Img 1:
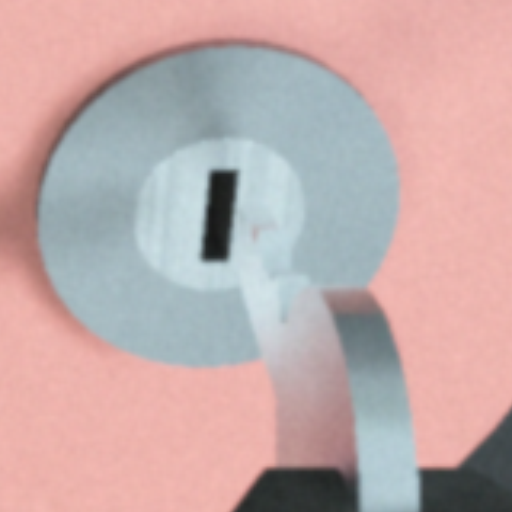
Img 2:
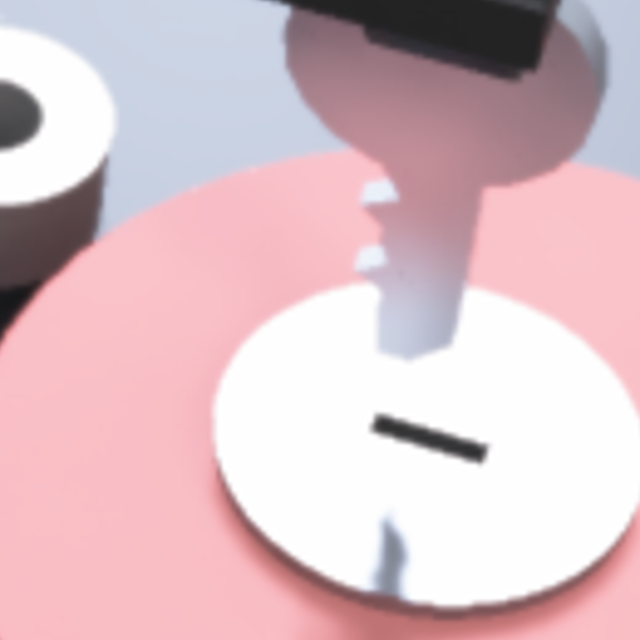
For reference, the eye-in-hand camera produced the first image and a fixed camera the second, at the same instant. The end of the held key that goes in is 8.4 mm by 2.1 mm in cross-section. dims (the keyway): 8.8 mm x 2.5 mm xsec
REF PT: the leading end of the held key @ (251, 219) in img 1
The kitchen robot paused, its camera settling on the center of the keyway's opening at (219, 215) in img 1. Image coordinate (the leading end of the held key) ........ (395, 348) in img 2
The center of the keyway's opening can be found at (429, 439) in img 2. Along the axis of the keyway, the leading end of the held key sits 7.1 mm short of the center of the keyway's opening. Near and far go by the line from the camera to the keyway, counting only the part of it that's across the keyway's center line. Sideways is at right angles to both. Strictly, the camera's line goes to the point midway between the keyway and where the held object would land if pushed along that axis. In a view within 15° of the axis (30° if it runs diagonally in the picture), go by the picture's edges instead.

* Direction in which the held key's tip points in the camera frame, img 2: [-0.02, 0.71, 0.71]
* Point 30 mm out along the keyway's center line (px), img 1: (305, 432)
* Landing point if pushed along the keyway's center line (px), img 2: (385, 416)
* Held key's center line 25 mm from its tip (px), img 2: (436, 111)
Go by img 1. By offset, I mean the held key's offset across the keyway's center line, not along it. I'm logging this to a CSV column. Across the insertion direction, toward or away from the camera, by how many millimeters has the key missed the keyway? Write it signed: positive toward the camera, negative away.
2.8
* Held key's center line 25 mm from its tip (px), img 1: (319, 412)
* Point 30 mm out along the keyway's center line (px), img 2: (476, 145)
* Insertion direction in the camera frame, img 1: [-0.04, -0.42, 0.91]
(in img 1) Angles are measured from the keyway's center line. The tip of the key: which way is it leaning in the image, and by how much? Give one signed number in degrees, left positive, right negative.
-2°
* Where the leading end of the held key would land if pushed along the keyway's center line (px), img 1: (233, 178)
